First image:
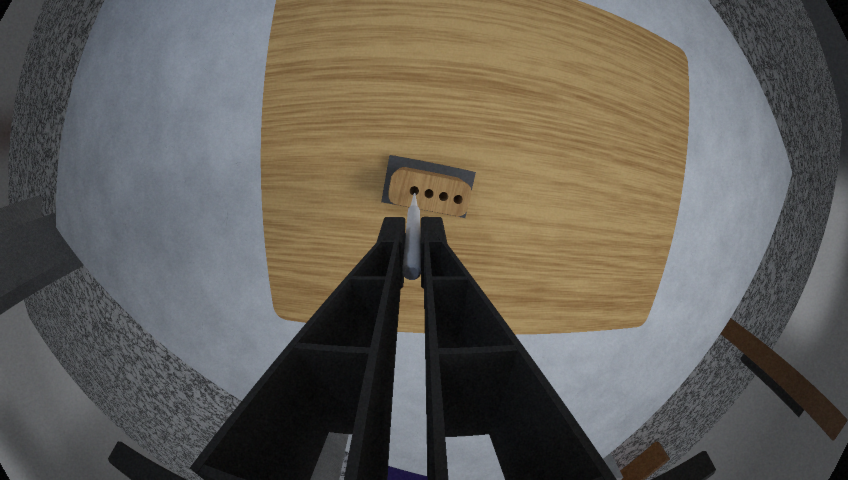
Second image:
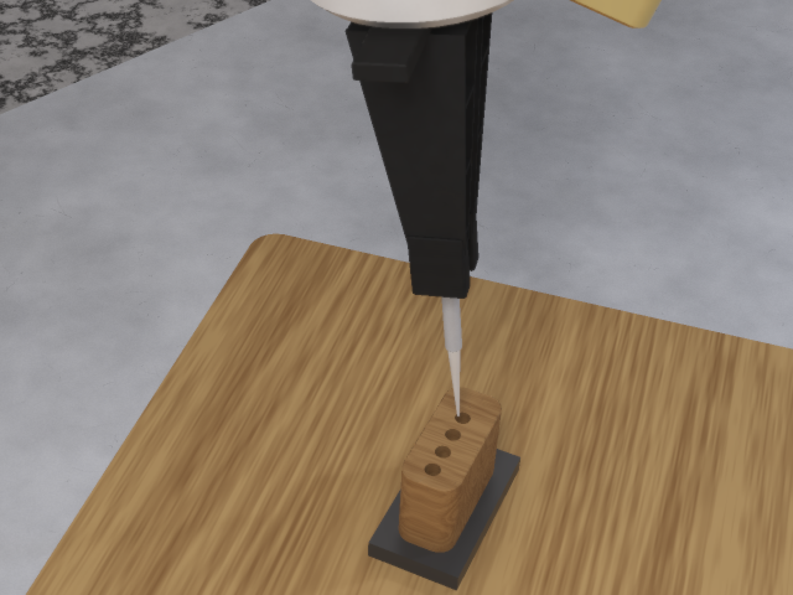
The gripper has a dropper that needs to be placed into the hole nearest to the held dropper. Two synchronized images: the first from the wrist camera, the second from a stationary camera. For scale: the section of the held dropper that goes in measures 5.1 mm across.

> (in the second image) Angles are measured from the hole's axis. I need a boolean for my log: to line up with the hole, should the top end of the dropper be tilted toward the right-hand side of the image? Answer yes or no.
yes
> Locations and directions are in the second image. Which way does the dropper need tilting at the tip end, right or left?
Left
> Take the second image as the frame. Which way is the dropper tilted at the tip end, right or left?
Right
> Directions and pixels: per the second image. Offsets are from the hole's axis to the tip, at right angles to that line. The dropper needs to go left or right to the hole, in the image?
Right
